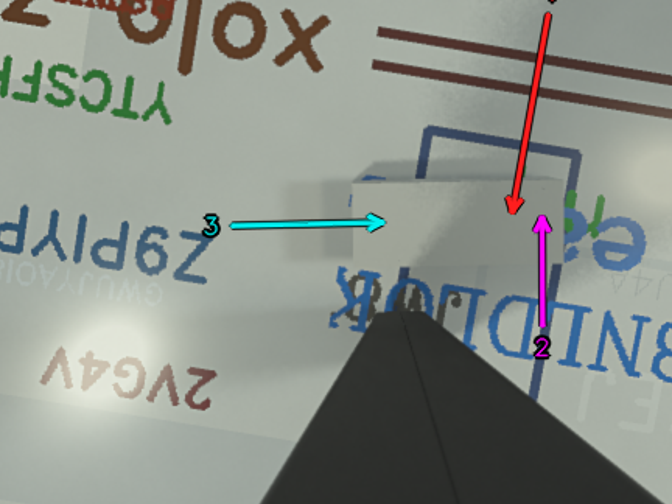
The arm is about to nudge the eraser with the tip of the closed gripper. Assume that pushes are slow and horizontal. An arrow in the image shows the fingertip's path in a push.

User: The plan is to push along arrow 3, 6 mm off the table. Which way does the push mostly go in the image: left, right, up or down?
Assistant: right

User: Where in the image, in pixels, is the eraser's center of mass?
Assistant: (454, 220)

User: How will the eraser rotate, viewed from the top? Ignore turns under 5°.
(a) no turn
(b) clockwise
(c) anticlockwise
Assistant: a
